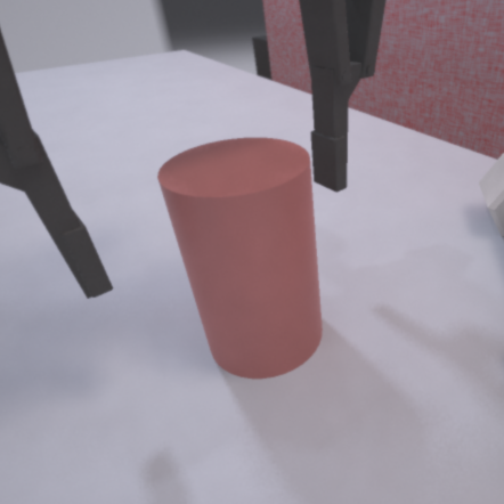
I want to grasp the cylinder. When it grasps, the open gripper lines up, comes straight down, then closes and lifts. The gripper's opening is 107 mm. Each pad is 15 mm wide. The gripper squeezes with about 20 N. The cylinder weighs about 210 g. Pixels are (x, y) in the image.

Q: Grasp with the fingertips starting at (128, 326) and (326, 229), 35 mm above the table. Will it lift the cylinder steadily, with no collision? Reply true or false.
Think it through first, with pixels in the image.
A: Way in: clear.
The fingers overlap it by 57 mm from their tips.
Width at the pads: 56 mm
Once gripped, the pads press on it about 5° from head-on.
Weight: about 210 g
Center of mass: (253, 260), 10 mm horizontally from the middle of where it's gripped
The pads can hold that.
Answer: true
